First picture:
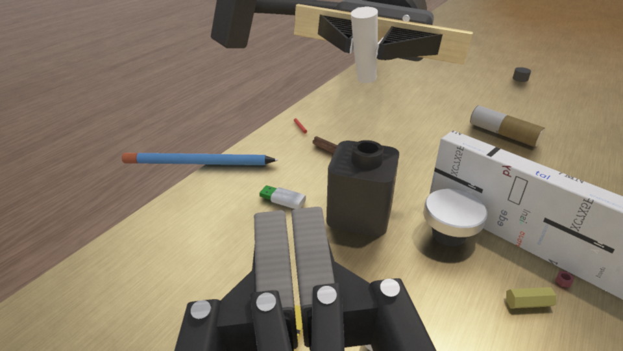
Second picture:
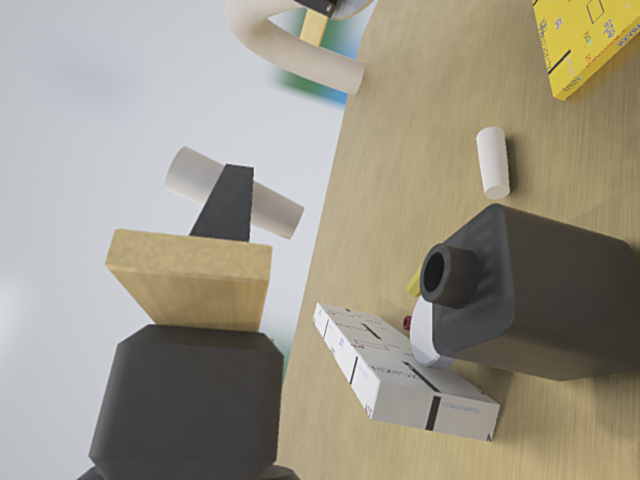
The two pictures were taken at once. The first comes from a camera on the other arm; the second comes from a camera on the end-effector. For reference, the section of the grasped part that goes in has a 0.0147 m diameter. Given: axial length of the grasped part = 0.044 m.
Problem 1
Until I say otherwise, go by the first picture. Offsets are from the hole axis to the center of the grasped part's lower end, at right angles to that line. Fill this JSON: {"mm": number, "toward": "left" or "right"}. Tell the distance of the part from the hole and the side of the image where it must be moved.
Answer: {"mm": 4.9, "toward": "right"}
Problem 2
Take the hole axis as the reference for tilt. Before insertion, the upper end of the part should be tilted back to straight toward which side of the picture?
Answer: Right
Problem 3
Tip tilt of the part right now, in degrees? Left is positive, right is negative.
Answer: -6°
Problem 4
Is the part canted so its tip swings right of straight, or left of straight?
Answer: Right
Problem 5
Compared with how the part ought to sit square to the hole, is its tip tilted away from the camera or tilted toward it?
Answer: Away from the camera
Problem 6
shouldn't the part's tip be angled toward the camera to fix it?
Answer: yes
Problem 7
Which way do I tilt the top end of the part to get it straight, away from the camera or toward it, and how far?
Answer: Away from the camera, 8 degrees
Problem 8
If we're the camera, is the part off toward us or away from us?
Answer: toward us
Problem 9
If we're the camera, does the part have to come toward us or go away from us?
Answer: away from us
